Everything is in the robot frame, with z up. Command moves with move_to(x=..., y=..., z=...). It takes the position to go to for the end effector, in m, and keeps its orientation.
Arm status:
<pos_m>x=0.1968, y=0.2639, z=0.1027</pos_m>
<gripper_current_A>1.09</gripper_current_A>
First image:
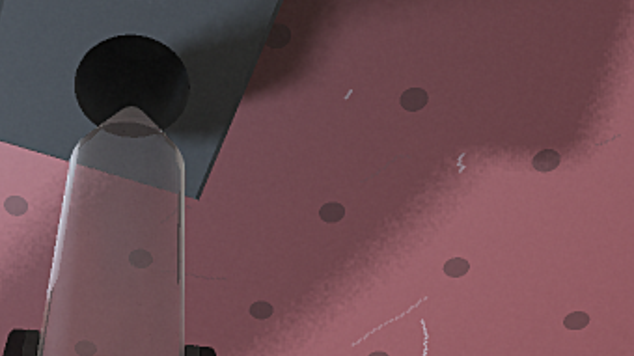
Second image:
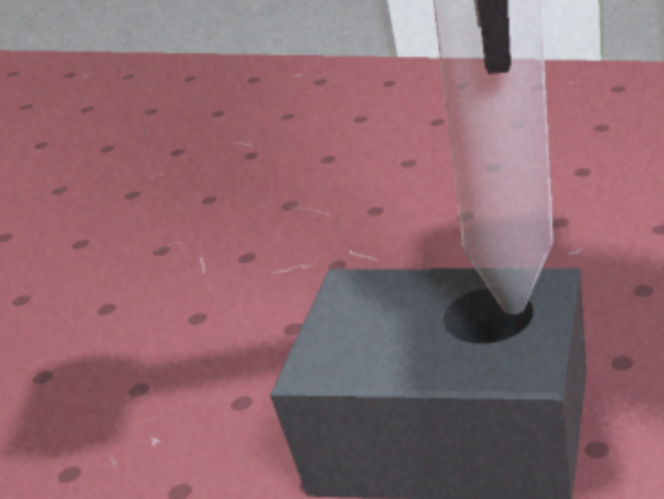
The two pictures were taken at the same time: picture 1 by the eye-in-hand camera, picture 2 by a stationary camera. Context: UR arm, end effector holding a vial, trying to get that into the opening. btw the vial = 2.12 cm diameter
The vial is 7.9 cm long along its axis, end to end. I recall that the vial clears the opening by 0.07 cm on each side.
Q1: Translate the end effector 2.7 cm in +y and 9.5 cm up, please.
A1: move_to(x=0.1968, y=0.2909, z=0.1977)
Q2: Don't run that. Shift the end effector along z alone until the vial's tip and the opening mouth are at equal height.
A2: move_to(x=0.1968, y=0.2639, z=0.1021)
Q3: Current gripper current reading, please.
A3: 1.09 A
